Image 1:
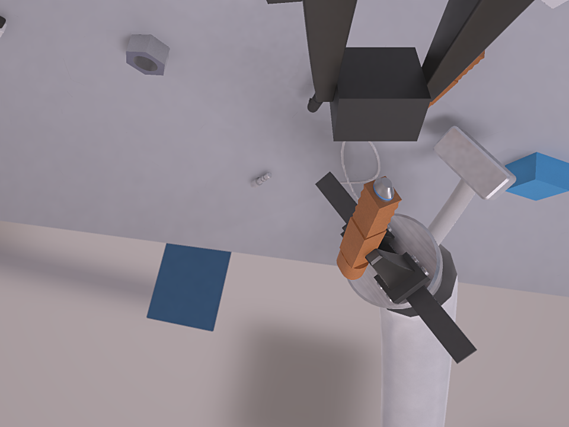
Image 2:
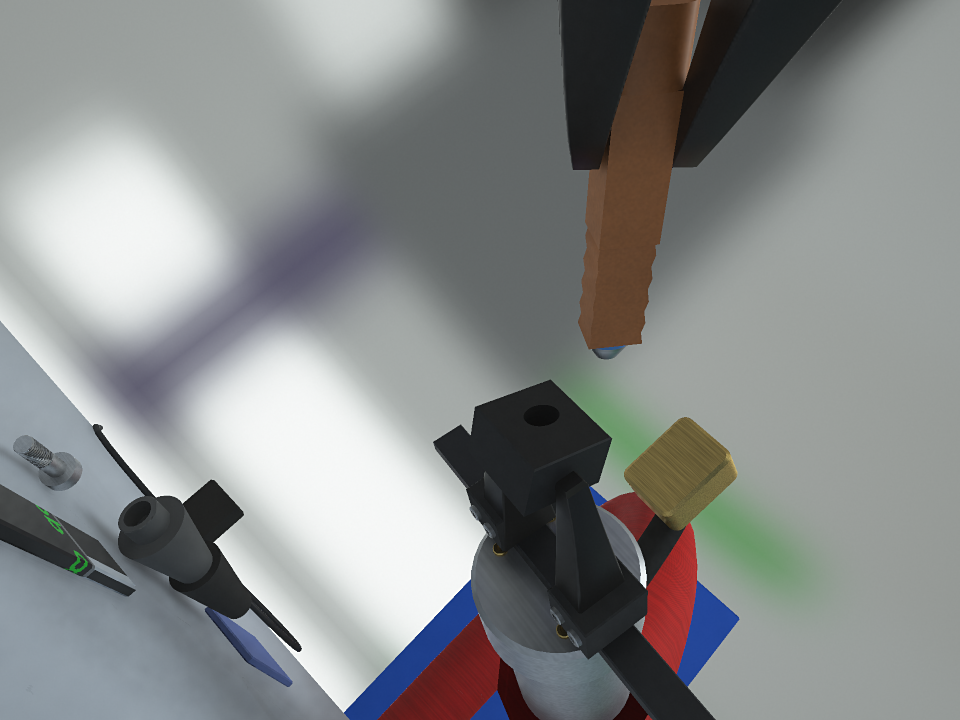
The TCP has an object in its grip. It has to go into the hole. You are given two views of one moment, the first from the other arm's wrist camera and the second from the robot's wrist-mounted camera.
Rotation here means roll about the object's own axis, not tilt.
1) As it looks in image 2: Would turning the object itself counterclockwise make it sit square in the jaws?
no
